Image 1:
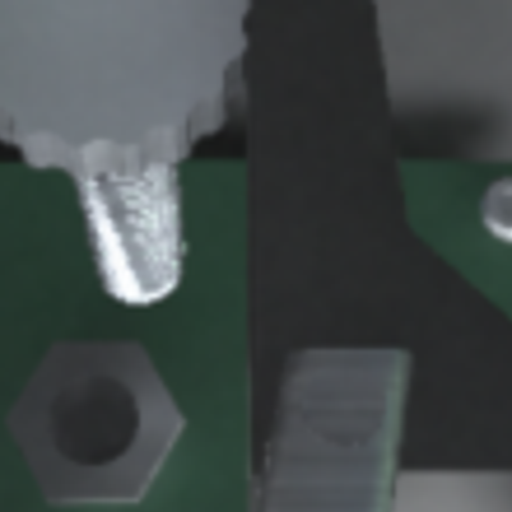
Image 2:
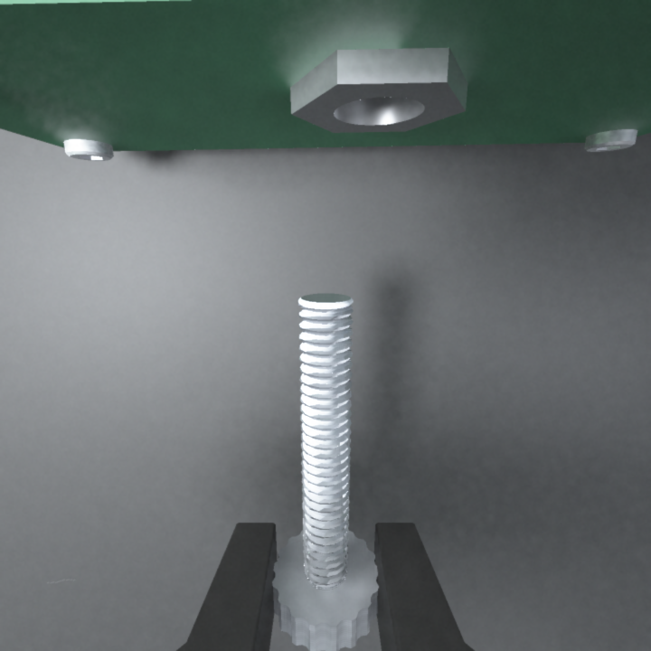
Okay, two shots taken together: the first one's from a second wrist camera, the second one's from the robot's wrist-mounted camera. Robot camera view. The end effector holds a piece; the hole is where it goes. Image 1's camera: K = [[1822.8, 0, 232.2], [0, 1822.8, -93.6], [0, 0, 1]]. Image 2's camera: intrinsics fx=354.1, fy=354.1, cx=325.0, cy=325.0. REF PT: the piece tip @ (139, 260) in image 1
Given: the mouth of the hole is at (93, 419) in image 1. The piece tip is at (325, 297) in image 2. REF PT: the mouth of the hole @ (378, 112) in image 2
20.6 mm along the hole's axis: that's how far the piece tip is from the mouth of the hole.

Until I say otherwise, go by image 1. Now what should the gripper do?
Move the piece 5.6 mm to the left and 9.8 mm toward the bottom of the picture. Then slide it straight in.
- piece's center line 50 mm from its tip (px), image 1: (105, 39)
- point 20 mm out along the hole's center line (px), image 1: (74, 370)
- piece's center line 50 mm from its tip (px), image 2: (325, 571)
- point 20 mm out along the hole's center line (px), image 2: (374, 308)
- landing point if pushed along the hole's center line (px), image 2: (323, 137)
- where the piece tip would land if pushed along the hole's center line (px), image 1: (152, 320)
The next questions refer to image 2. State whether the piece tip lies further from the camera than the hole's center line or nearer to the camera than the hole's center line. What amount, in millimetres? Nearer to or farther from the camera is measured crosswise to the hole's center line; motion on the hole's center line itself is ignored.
further, 9.4 mm
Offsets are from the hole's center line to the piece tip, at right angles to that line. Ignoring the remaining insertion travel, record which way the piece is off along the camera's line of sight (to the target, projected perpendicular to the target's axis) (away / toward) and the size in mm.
Away, 9.4 mm
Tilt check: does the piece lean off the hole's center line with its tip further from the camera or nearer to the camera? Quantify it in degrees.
further, 0.1°
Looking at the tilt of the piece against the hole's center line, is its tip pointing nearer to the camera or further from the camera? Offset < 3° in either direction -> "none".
none
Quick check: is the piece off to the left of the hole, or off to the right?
It's off to the left.
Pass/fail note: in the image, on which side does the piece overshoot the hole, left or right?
Left
